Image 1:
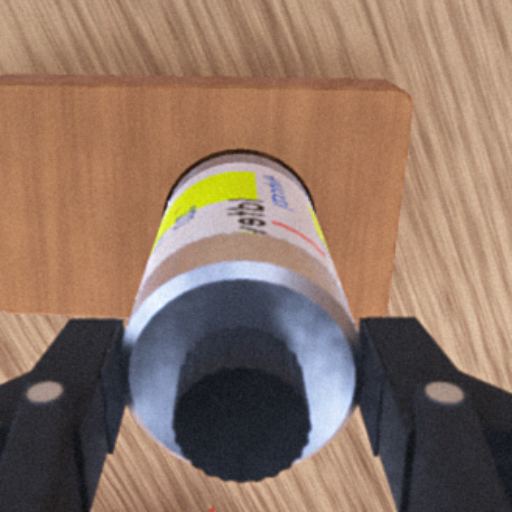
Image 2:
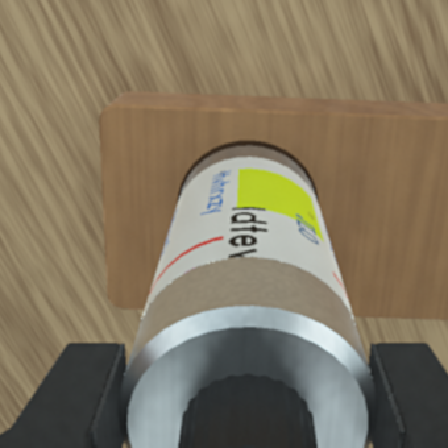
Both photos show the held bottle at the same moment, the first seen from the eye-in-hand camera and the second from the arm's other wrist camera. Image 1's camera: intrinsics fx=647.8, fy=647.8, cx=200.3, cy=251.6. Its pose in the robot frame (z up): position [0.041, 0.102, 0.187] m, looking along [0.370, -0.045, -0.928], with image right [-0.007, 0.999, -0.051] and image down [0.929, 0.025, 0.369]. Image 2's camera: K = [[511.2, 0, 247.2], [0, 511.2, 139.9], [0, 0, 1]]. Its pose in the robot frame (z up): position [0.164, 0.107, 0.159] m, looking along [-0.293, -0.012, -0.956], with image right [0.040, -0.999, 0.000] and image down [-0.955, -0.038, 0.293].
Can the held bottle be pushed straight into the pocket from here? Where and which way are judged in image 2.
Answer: Yes. It's lined up and straight, so slide it straight in.
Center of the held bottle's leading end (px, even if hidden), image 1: (238, 225)
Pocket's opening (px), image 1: (238, 224)
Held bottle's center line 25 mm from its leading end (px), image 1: (239, 259)
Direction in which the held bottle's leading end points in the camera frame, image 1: [0.05, -0.36, 0.93]
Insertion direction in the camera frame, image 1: [0.05, -0.37, 0.93]
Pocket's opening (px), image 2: (247, 207)
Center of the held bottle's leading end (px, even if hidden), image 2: (247, 208)
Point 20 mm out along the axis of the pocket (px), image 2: (247, 239)
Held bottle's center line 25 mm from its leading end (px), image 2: (247, 250)
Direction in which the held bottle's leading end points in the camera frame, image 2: [0.00, -0.30, 0.95]
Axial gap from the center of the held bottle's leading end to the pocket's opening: 0.3 mm
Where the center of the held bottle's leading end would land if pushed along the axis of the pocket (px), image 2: (247, 207)
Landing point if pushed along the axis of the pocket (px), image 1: (238, 224)
